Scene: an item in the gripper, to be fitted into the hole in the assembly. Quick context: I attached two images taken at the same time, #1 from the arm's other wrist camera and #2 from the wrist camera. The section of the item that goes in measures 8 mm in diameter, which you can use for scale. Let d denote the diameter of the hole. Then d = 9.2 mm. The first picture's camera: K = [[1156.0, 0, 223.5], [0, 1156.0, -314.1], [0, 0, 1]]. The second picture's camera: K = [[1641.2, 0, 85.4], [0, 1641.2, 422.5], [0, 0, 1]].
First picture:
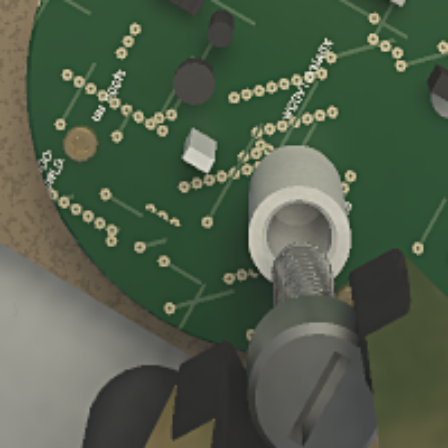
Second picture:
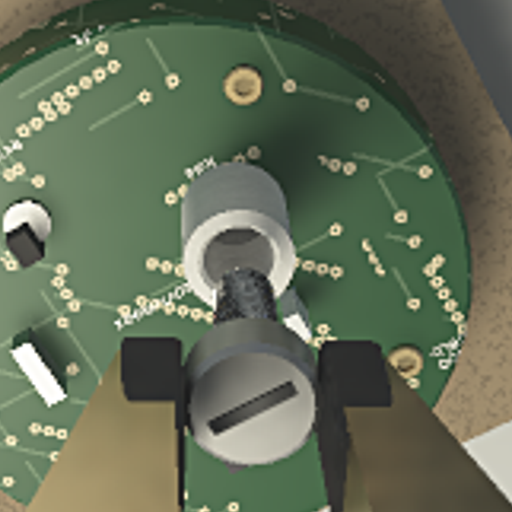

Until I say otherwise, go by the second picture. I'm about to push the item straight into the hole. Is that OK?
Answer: Yes. It's lined up and straight, so slide it straight in.
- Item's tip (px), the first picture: (301, 271)
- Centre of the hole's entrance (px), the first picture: (299, 238)
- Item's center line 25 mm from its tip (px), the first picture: (316, 377)
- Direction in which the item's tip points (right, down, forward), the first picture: [0.00, 0.04, 1.00]
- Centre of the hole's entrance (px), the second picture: (239, 261)
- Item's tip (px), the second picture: (243, 295)
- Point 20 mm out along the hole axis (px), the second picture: (247, 332)
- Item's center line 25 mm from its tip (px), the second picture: (251, 390)
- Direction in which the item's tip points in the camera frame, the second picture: [0.05, -0.49, 0.87]
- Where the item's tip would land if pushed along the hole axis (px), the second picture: (239, 262)
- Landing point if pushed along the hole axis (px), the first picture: (299, 238)
